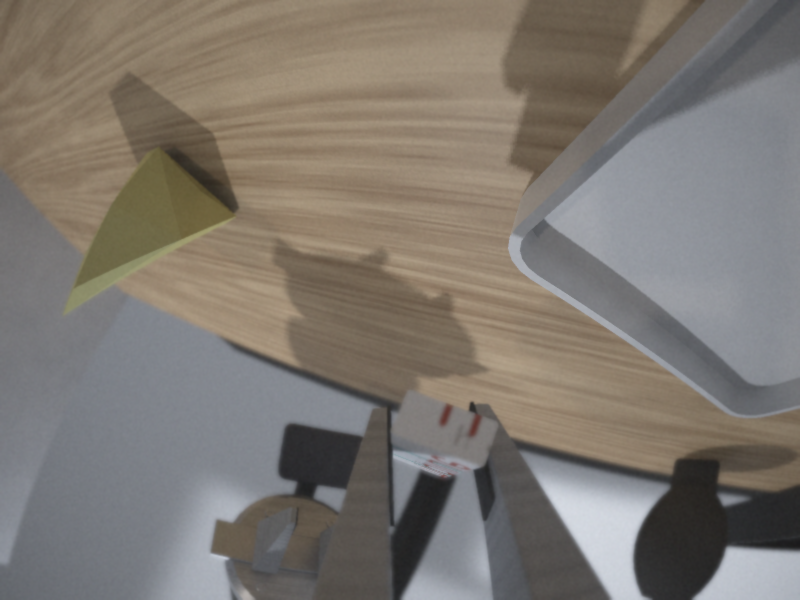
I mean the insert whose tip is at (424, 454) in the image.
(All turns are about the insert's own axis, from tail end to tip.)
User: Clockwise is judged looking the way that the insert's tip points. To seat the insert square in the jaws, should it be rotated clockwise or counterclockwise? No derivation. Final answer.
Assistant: counterclockwise
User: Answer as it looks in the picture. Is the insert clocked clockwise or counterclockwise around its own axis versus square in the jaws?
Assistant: clockwise
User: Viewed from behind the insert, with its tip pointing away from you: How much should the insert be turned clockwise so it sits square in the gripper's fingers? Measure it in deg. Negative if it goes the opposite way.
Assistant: -24
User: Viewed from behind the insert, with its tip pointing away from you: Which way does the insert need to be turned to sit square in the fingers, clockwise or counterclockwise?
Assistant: counterclockwise
